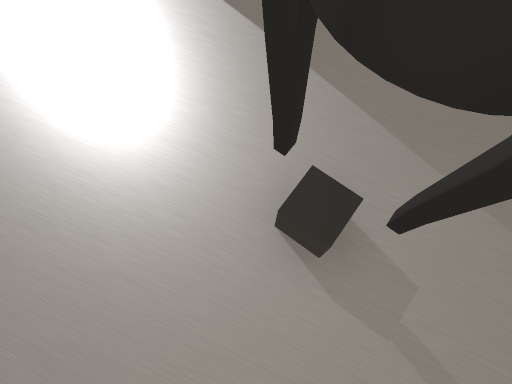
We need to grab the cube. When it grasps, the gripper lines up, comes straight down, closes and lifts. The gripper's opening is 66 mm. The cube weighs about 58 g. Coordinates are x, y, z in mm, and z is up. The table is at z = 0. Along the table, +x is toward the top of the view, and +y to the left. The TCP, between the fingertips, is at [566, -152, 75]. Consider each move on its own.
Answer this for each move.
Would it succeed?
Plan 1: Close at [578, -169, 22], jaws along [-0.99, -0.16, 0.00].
No
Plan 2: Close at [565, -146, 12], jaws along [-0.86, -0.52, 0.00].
Yes
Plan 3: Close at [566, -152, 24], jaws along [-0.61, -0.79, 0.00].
Yes
